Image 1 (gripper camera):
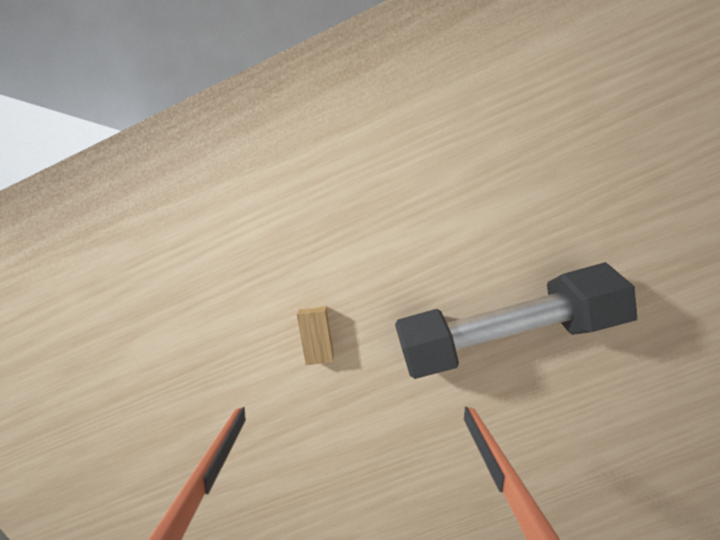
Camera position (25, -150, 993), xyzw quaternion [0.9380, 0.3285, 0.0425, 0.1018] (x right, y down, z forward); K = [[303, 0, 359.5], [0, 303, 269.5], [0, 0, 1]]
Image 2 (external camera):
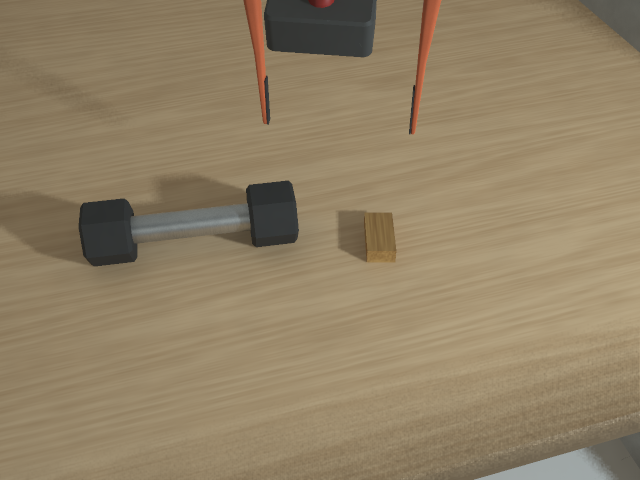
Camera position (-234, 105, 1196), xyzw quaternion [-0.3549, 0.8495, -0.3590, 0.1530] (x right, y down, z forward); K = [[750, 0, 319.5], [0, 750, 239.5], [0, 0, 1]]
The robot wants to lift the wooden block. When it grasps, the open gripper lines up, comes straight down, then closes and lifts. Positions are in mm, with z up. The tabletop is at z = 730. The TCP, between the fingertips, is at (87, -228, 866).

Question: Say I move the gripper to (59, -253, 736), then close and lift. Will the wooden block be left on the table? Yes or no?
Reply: No
